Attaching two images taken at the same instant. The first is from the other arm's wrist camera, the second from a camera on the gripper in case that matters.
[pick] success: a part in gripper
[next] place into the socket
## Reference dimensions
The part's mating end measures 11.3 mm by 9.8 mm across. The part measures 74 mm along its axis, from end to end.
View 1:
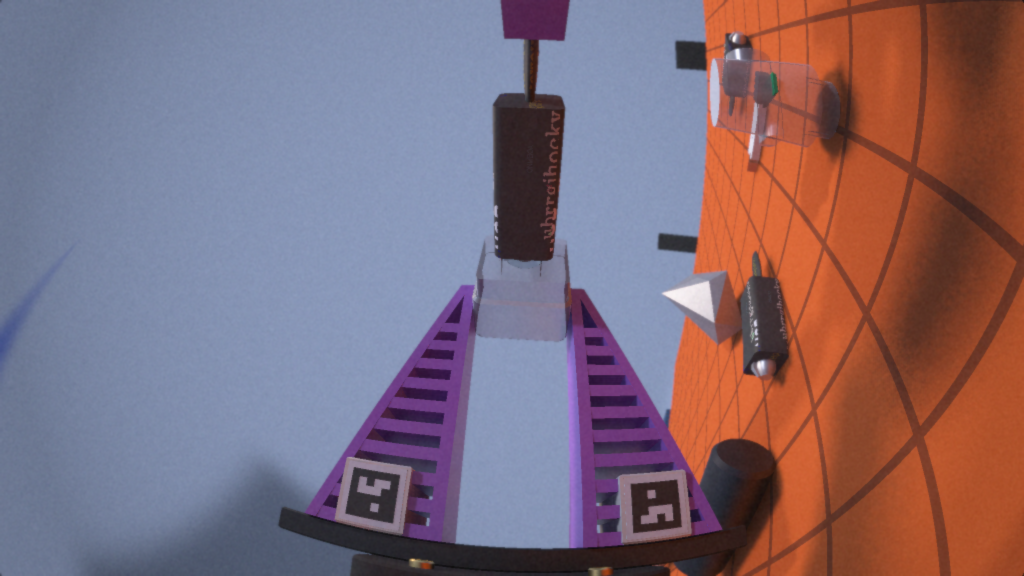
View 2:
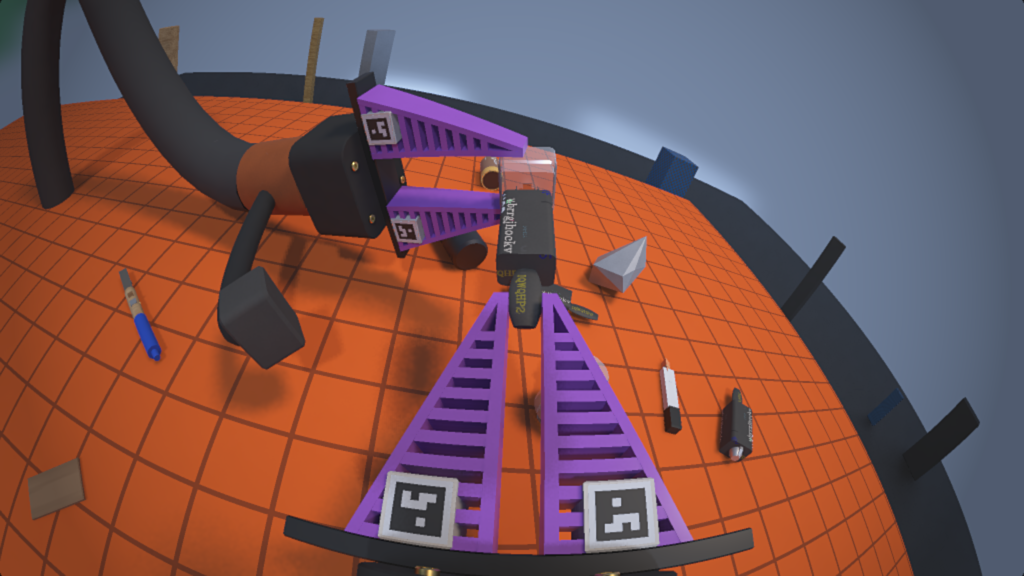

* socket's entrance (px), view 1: (524,257)
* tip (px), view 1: (524,256)
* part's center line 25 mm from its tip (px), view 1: (527,182)
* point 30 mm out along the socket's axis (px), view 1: (527,166)
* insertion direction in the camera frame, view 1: [-0.01, 0.77, 0.64]
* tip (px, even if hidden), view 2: (527,197)
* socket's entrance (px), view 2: (527,197)
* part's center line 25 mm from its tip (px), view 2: (526,230)
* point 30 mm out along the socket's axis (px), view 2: (526,238)
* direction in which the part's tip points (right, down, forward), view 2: [0.04, -0.74, 0.67]
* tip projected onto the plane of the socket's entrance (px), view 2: (527,197)
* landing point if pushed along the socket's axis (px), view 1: (524,257)

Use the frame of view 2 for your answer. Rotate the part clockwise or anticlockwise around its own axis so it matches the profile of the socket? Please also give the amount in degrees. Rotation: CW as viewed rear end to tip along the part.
0.0 degrees
